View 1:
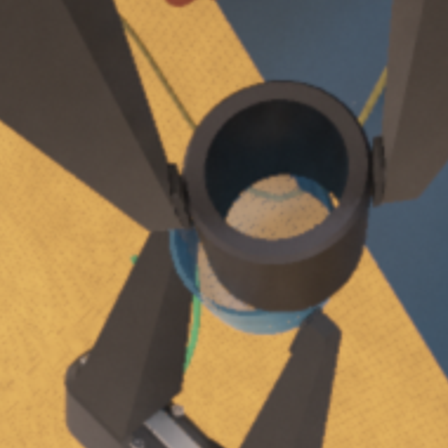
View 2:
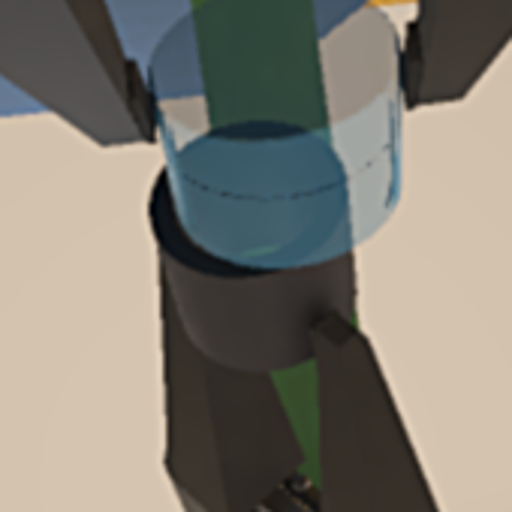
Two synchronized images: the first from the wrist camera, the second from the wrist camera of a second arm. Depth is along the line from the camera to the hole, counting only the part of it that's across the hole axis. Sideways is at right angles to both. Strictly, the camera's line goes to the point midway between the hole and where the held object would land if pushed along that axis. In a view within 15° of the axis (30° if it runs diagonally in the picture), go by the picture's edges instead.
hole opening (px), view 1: [251, 230]
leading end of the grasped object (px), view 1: [284, 233]
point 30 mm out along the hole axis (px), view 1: [226, 183]
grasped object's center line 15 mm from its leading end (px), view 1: [280, 203]
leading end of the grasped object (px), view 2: [246, 196]
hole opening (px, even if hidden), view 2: [287, 185]
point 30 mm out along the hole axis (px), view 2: [302, 309]
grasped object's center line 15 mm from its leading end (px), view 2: [258, 251]
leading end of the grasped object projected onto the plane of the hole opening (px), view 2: [243, 175]
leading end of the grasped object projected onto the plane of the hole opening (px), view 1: [286, 239]
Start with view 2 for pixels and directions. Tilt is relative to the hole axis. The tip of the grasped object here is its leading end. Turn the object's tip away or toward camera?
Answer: away
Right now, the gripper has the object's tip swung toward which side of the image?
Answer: Left
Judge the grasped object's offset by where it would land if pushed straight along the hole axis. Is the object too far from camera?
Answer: Yes
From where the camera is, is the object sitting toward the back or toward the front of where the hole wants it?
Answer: back
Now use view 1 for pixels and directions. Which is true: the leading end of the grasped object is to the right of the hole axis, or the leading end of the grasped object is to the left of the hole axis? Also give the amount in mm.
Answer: 6.1 mm right
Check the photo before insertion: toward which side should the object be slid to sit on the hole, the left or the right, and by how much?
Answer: The left, 6.1 mm
